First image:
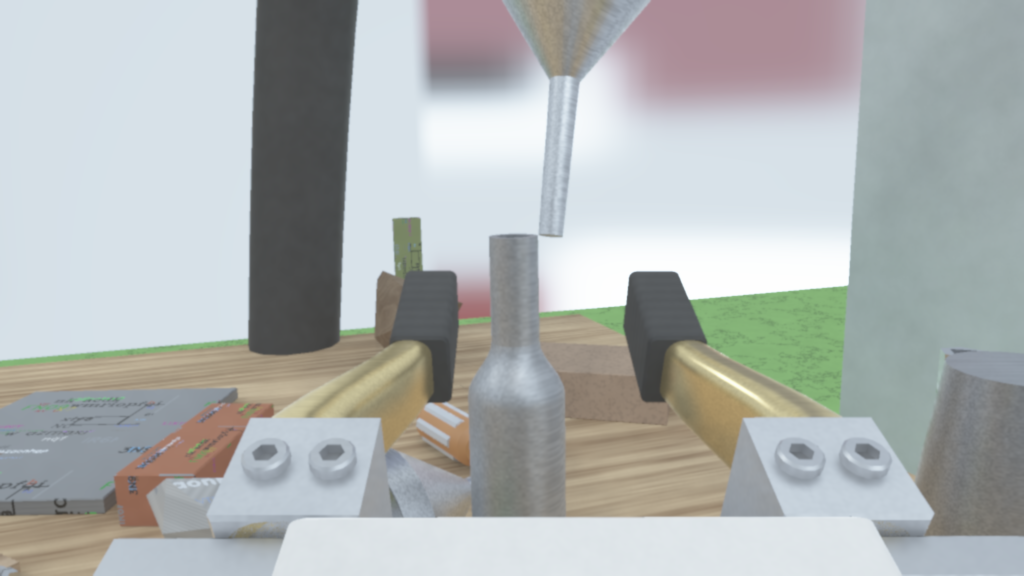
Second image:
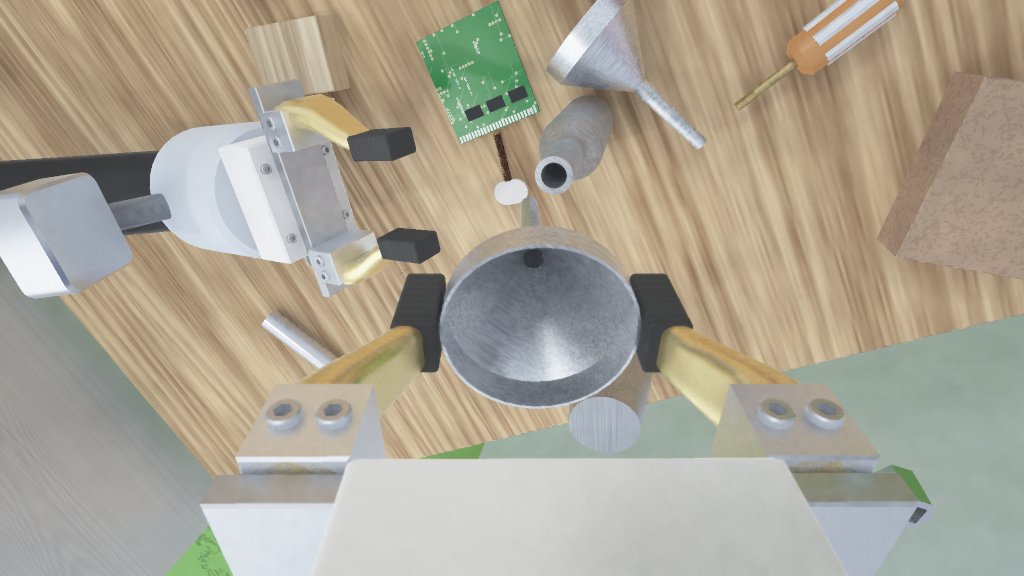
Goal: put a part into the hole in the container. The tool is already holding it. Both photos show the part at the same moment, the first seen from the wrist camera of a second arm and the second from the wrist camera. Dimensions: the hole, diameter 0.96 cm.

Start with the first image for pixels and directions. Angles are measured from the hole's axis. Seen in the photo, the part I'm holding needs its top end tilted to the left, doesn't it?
Yes
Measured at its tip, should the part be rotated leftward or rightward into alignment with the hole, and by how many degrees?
Rightward, 6°
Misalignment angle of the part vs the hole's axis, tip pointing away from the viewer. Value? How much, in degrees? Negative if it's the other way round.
-13
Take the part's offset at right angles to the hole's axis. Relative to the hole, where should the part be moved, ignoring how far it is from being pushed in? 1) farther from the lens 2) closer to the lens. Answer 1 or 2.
1
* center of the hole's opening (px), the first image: [513, 236]
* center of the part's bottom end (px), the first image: [550, 235]
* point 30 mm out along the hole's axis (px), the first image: [511, 128]
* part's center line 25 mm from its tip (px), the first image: [558, 145]
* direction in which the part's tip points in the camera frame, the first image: [-0.09, 0.99, -0.05]
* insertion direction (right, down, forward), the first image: [0.02, 0.98, 0.17]
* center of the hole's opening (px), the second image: [553, 175]
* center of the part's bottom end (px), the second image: [529, 205]
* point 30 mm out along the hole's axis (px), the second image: [538, 199]
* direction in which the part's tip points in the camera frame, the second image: [-0.01, -0.52, 0.86]
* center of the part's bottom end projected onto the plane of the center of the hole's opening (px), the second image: [529, 204]
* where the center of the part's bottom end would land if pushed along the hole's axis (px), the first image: [550, 239]
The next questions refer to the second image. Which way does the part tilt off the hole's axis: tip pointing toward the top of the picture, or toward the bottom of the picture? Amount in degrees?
4 degrees up
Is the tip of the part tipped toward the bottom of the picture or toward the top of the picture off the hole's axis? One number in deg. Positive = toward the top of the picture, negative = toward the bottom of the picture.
4
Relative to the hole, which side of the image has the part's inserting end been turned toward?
Left
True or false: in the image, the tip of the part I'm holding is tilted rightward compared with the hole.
False
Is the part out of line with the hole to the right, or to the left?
left
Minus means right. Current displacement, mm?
8.8 mm
